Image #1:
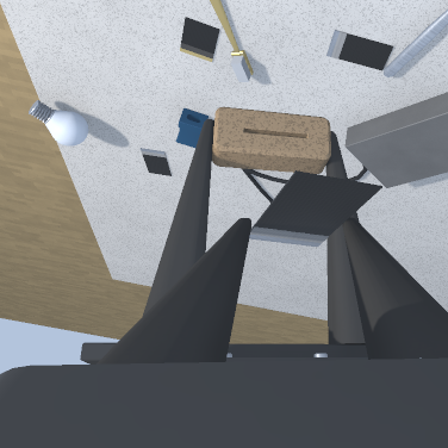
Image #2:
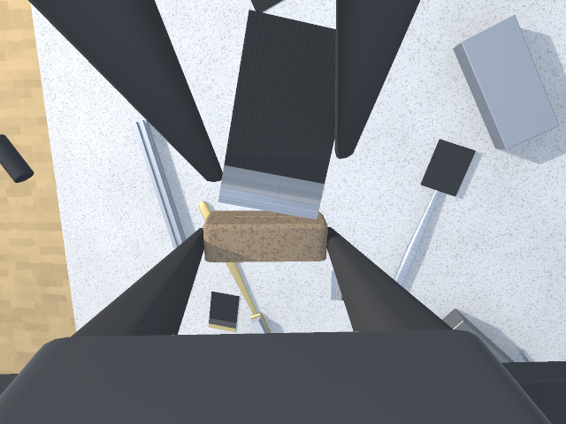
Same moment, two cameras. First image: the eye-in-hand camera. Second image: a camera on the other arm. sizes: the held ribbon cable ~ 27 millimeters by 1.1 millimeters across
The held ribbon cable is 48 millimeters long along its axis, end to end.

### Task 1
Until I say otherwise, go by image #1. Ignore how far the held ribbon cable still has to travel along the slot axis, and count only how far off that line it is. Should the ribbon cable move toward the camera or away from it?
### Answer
away
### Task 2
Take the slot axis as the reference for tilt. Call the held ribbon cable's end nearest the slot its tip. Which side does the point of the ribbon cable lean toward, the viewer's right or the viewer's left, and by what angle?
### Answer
The viewer's left, 9°
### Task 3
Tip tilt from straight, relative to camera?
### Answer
7° toward the camera.
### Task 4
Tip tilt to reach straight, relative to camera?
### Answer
7° away from the camera.
